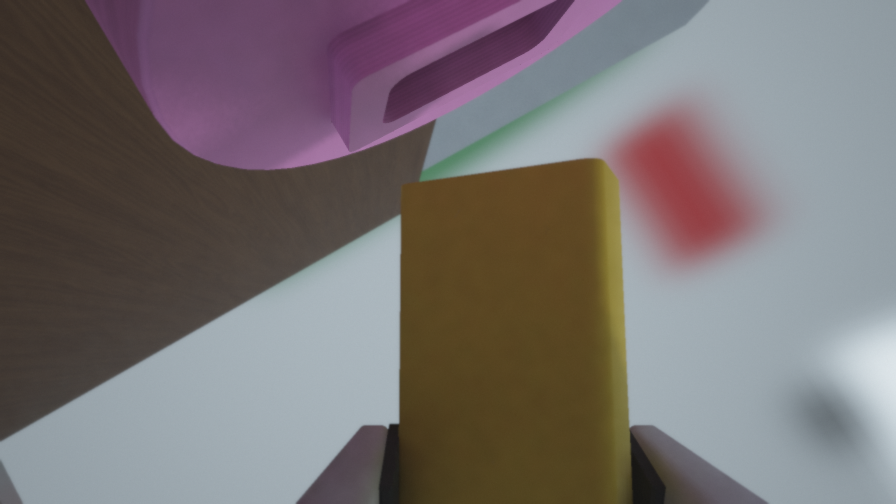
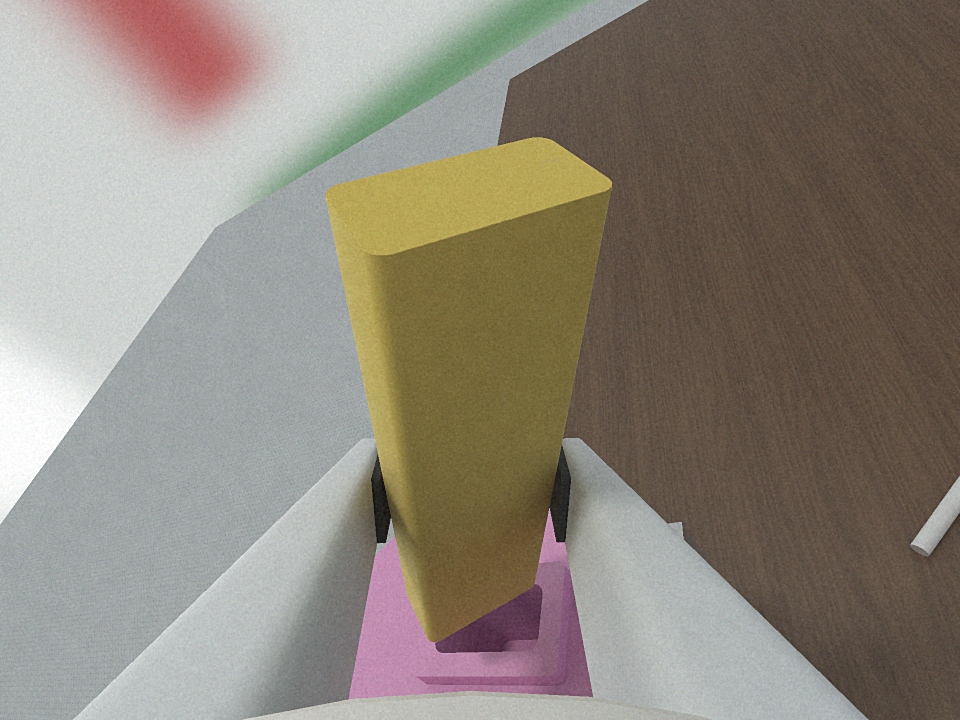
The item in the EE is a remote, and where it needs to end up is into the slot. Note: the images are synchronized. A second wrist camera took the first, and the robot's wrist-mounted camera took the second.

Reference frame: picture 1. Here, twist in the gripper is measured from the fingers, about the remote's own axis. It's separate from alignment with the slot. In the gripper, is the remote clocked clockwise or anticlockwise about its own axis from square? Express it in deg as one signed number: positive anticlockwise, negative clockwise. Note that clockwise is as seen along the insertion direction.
29
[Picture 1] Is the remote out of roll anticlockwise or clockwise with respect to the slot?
anticlockwise
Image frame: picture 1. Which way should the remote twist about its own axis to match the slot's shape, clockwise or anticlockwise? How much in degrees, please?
clockwise, 39 degrees
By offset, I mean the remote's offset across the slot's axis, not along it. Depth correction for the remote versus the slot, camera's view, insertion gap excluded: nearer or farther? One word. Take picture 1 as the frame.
farther
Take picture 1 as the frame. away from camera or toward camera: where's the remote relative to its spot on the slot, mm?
toward camera, 2.8 mm
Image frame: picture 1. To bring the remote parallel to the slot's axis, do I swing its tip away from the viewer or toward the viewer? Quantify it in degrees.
toward, 16 degrees
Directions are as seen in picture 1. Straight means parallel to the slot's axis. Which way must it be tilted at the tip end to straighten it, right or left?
left
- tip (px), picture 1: x=507, y=184
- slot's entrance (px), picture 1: x=476, y=61
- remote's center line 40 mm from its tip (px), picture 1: x=511, y=448
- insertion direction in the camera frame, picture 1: [-0.51, -0.86, -0.02]
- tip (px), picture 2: x=471, y=586
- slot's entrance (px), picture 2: x=487, y=618
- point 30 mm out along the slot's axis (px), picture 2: x=430, y=567
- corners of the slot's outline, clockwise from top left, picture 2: x=446, y=590, x=543, y=582, x=537, y=651, x=432, y=653
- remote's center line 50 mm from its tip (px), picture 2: x=471, y=482
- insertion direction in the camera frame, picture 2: [0.50, 0.69, 0.53]
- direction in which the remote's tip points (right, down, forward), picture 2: [-0.01, 0.70, 0.71]
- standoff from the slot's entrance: 19.4 mm
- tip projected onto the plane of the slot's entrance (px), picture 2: x=506, y=618
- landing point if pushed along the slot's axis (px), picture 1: x=445, y=76
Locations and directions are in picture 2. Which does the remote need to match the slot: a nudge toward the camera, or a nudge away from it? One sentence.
It needs a nudge away from the camera.
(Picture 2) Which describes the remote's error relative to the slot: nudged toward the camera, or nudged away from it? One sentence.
It's nudged toward the camera.
